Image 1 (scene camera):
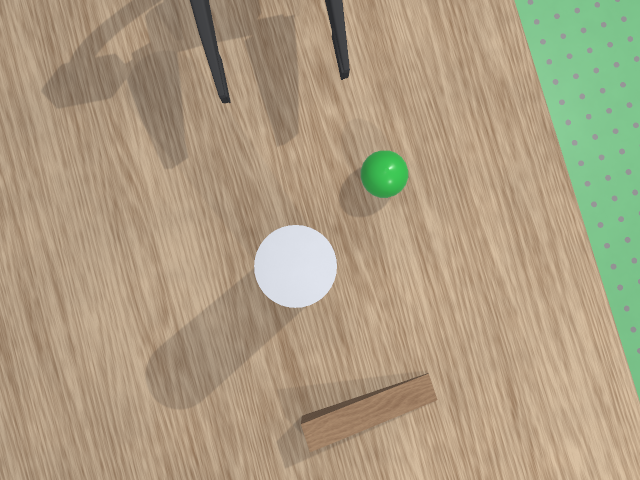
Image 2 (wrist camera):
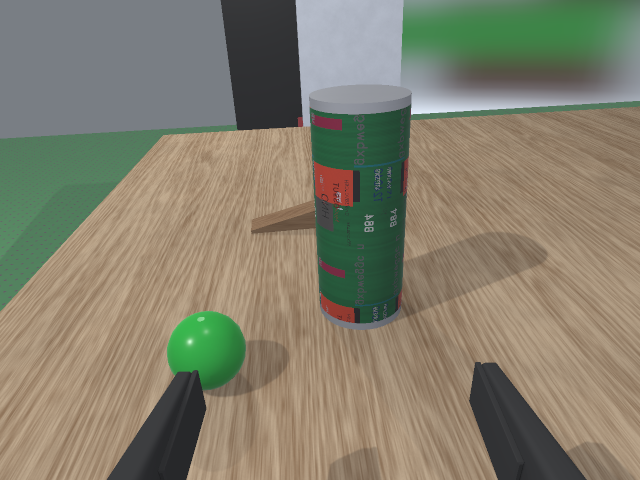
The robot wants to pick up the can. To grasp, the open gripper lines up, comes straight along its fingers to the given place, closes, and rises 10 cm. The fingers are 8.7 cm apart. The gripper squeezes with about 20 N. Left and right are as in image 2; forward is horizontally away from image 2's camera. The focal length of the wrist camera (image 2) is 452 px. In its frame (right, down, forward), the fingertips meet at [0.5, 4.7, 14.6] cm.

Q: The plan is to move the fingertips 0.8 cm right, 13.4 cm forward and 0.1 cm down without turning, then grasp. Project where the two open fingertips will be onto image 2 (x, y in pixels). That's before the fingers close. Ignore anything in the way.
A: [268, 217] and [417, 211]

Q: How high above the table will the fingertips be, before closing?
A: 6.6 cm

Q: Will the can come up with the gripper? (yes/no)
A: yes
